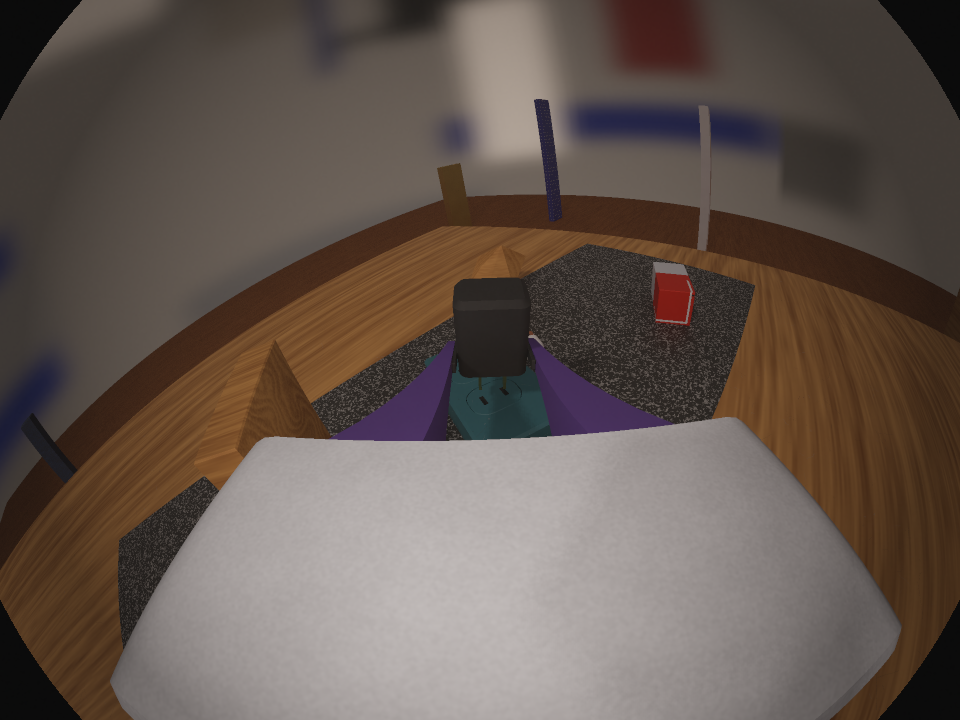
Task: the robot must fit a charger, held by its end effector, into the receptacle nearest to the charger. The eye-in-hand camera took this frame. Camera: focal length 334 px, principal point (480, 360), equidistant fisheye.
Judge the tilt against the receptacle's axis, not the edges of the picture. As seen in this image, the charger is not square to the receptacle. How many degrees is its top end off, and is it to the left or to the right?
6.9 degrees, to the right

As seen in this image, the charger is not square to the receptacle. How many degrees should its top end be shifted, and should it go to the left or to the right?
6.9 degrees, to the left

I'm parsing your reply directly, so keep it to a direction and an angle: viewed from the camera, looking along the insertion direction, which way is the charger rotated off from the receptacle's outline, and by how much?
clockwise 25.2°

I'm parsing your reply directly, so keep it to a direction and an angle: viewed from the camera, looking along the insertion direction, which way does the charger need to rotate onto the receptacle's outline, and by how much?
counterclockwise 25.2°

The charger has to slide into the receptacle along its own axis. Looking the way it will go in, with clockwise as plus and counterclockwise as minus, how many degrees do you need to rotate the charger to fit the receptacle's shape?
-25.2°

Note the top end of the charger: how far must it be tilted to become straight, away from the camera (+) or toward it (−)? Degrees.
7.3°
